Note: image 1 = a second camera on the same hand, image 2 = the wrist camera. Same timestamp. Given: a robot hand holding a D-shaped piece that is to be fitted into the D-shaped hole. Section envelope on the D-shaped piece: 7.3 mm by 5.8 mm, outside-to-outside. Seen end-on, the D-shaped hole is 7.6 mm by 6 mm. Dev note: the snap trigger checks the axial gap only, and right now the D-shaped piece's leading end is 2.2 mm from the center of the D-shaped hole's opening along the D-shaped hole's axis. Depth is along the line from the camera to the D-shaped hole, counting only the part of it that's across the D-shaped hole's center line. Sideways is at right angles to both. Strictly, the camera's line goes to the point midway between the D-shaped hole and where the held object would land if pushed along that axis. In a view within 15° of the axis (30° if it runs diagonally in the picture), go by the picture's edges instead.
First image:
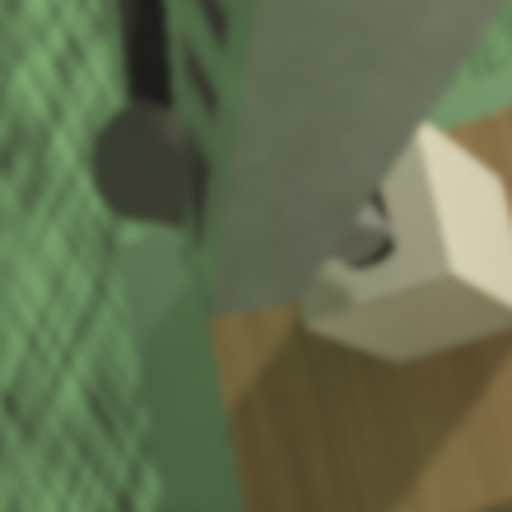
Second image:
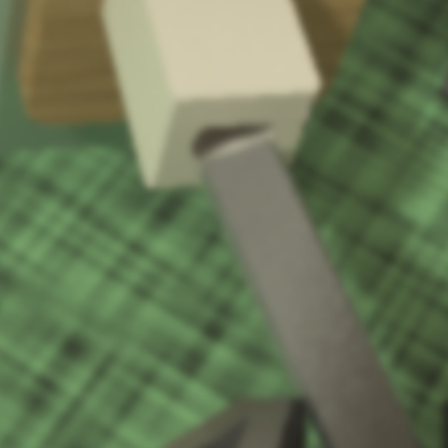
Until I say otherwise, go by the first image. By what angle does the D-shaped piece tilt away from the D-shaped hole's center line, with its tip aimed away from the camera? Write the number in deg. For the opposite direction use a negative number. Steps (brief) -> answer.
If it were straight, the D-shaped piece would be seen about 25° from end-on
It's seen about 21° from end-on
Its rear end leans 25 - 21 = 4° toward the camera, so its tip points away from the camera
So: +4

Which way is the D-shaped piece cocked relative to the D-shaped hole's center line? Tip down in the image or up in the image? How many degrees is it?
up, 5°

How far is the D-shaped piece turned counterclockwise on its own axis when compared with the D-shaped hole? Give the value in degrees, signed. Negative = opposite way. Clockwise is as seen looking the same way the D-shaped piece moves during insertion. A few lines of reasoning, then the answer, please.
Across its tip, its midline runs from [322, 238] to [378, 193]
Matched to the D-shaped hole, that would run from [317, 227] to [383, 204]
So it's rolled about 20° counterclockwise
So: +20
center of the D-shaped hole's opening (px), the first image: [361, 222]
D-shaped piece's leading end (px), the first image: [350, 216]
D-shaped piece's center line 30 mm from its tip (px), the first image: [186, 172]
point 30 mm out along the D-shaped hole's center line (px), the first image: [190, 126]
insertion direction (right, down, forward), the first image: [0.52, 0.25, 0.81]
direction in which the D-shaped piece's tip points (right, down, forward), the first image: [0.50, 0.13, 0.86]
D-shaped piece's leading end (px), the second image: [238, 161]
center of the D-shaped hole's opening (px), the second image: [232, 140]
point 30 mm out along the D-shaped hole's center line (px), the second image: [327, 440]
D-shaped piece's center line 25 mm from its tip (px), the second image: [351, 403]
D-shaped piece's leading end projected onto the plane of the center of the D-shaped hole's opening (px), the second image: [232, 141]
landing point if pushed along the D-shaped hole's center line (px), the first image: [360, 222]
